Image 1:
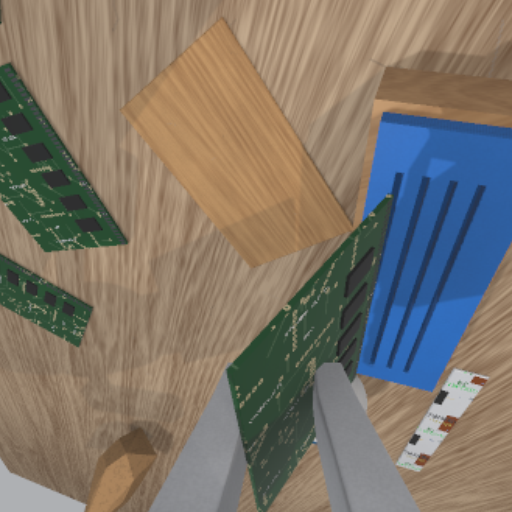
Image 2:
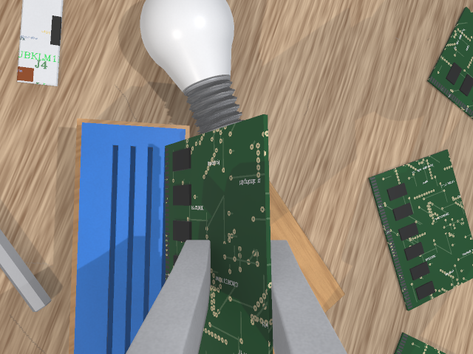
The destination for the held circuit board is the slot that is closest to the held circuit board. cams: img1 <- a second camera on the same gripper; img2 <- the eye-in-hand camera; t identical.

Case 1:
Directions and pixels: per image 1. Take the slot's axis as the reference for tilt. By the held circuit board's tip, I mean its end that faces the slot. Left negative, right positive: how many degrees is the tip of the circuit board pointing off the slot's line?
19°
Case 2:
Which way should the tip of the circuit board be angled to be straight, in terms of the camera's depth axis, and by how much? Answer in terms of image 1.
Away from the camera, 2°
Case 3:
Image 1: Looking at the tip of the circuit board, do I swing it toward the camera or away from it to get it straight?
Away
